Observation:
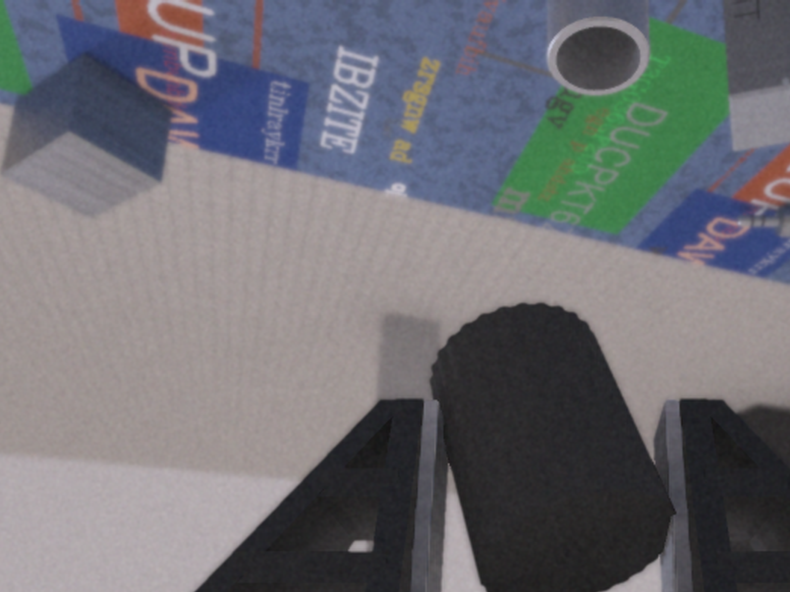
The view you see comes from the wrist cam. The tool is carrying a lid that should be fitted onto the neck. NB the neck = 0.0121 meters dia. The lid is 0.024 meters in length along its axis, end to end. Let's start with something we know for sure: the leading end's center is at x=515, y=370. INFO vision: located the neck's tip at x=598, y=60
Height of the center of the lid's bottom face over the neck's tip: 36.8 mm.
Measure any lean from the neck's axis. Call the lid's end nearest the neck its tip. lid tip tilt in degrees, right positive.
-16.3

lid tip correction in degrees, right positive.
16.3

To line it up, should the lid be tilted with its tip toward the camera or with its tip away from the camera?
Tilt it 22.4° with its tip toward the camera.

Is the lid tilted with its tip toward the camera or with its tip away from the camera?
It's tilted 22.4° with its tip away from the camera.

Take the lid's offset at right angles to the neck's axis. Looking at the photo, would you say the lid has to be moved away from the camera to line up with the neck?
No

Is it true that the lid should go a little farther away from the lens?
No

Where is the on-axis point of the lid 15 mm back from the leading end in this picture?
x=552, y=474

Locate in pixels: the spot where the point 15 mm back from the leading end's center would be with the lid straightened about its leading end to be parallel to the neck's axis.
x=513, y=502

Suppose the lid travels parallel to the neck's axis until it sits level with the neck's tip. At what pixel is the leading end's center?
x=520, y=90

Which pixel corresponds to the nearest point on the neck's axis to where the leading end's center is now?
x=601, y=352
